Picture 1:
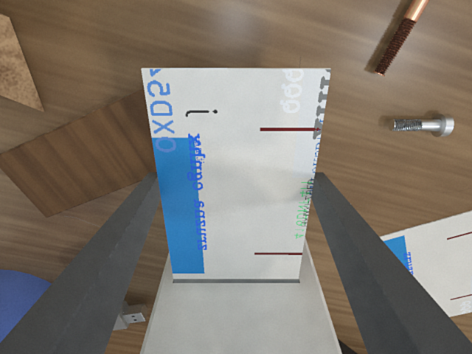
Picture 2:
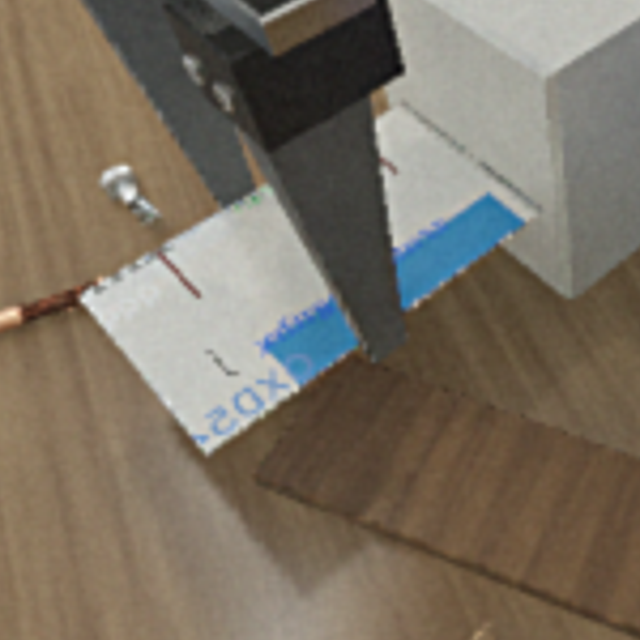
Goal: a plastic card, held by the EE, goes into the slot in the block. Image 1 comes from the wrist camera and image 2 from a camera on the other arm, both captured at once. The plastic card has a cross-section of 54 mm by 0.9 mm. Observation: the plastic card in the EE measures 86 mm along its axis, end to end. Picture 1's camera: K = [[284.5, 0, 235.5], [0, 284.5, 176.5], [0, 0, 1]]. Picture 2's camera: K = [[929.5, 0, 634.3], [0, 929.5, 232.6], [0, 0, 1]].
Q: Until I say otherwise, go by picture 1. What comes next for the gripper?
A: It's lined up and straight, so push it straight in.
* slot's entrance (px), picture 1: (236, 281)
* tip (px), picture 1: (235, 278)
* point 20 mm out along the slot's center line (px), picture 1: (236, 246)
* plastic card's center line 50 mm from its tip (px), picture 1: (236, 177)
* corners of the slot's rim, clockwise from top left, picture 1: (174, 279), (298, 279), (299, 283), (173, 283)
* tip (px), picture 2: (464, 158)
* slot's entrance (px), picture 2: (469, 154)
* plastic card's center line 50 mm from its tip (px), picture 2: (290, 272)
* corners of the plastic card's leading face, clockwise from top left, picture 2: (401, 108), (533, 211), (533, 213), (402, 111)
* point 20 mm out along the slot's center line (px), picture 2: (405, 196)
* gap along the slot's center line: 2 mm
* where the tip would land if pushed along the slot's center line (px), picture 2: (470, 154)
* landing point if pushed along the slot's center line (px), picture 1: (235, 281)

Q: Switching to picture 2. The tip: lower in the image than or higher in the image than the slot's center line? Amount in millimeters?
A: 0 mm
